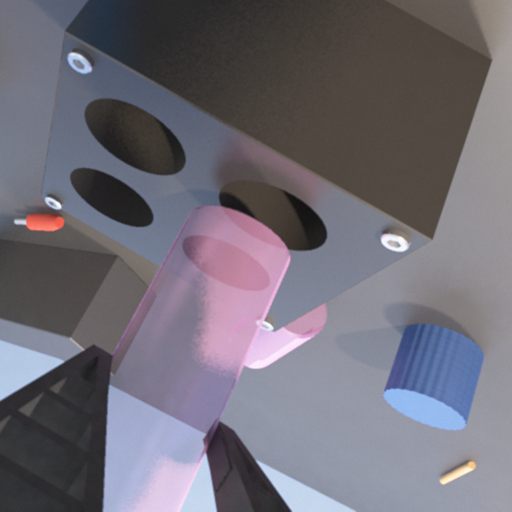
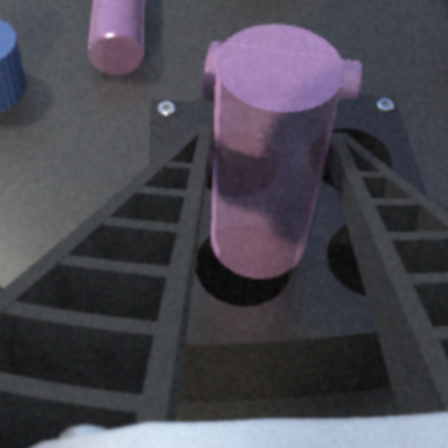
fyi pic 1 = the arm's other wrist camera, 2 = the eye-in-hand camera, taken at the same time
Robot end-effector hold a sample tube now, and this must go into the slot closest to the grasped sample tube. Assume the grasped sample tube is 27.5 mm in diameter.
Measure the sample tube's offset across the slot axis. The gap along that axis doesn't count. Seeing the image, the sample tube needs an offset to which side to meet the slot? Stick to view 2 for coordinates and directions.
The left
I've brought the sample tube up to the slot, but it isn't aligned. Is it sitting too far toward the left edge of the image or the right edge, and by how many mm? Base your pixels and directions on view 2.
The right edge, 3 mm
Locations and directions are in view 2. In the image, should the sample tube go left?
Yes
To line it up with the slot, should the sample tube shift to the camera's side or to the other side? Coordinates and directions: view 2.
the camera's side
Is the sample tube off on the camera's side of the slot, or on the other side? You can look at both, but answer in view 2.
the other side
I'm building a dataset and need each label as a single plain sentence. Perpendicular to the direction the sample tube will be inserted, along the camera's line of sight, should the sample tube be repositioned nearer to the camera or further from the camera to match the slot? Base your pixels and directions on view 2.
It should be repositioned nearer to the camera.
